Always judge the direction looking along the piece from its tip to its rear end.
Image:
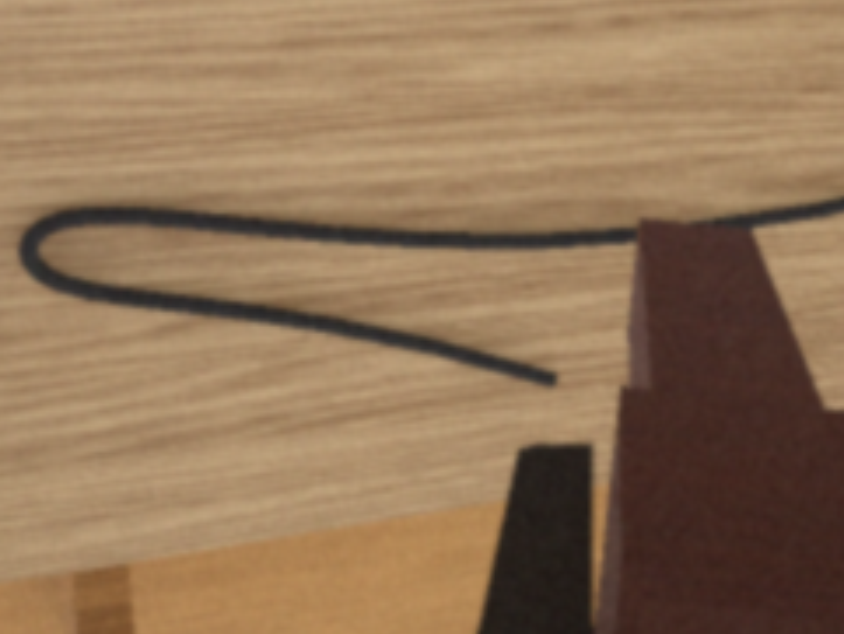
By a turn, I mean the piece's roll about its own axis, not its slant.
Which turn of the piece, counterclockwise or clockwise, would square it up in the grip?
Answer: clockwise
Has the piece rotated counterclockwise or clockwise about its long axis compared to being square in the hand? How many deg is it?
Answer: 6 degrees counterclockwise
